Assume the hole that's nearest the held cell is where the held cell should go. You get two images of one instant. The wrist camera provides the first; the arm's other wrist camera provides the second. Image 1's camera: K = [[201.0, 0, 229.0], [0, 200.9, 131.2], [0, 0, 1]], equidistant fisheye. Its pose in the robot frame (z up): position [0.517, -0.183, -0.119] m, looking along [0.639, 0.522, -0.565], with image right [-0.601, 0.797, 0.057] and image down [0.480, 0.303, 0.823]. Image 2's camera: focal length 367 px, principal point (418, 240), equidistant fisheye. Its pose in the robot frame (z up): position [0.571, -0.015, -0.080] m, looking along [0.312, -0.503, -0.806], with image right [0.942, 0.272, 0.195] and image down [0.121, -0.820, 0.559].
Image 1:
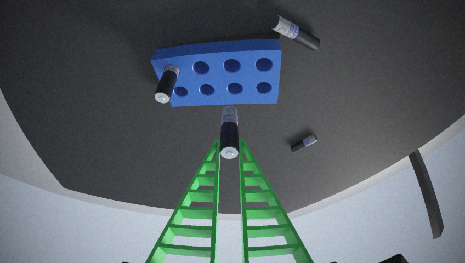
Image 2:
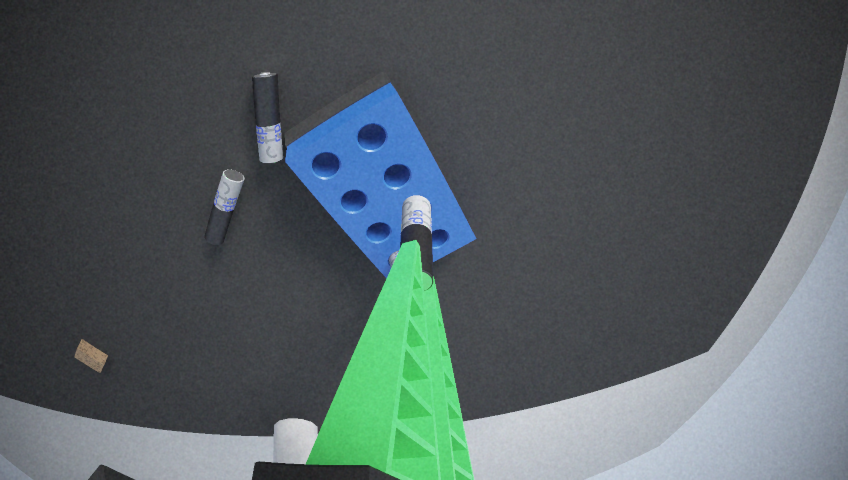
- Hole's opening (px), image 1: (234, 88)
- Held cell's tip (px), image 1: (229, 111)
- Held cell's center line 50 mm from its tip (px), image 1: (229, 153)
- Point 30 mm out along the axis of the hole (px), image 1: (233, 112)
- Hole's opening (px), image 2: (397, 176)
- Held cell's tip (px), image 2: (416, 206)
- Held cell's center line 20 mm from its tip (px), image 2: (416, 232)
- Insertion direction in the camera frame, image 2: [-0.25, -0.63, 0.73]
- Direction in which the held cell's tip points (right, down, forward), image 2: [0.00, -0.67, 0.74]
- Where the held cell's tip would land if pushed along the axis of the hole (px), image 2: (404, 179)
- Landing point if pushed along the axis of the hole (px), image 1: (231, 91)

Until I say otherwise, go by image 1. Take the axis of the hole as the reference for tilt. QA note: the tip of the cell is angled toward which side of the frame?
Left

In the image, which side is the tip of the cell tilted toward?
Left

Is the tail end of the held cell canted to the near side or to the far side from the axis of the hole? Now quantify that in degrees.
Near side, 14°

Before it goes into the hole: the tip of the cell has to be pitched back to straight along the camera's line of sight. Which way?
Toward the lens

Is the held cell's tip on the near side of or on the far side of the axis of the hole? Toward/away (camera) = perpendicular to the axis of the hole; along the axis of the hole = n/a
Far side

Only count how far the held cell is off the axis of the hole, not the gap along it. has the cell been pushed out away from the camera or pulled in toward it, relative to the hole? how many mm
pushed out away from the camera, 3.3 mm

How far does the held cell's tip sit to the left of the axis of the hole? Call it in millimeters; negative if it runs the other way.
3.6

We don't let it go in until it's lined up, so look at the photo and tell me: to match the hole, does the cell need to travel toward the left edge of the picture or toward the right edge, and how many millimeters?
Toward the right edge, 3.6 mm
